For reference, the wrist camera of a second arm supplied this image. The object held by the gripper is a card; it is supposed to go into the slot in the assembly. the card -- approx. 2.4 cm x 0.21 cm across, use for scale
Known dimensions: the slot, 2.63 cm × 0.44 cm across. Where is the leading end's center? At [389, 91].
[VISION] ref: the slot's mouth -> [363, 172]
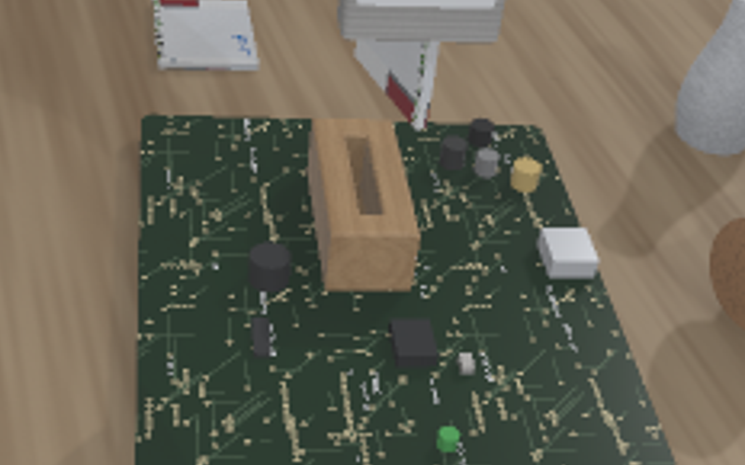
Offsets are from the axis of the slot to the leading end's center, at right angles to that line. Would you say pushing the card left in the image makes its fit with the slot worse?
No
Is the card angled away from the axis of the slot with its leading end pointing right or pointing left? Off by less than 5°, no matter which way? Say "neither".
neither
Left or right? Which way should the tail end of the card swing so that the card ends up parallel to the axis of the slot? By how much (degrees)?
right, 1°
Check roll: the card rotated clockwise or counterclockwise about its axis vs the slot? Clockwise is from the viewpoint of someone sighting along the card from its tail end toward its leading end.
counterclockwise
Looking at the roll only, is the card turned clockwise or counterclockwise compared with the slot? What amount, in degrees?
counterclockwise, 19°
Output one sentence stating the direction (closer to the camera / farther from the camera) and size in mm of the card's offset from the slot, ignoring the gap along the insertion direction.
The card is 8.7 mm closer to the camera.
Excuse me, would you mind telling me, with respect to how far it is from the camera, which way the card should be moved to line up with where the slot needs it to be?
Farther from the camera
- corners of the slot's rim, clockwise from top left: [345, 134], [366, 135], [383, 213], [360, 213]
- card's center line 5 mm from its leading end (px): [392, 67]
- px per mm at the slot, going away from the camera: 2.9
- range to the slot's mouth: 23.8 cm
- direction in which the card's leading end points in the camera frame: [-0.11, 0.69, 0.72]
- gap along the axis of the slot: 24.0 mm
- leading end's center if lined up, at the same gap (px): [377, 64]
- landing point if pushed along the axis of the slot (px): [374, 200]
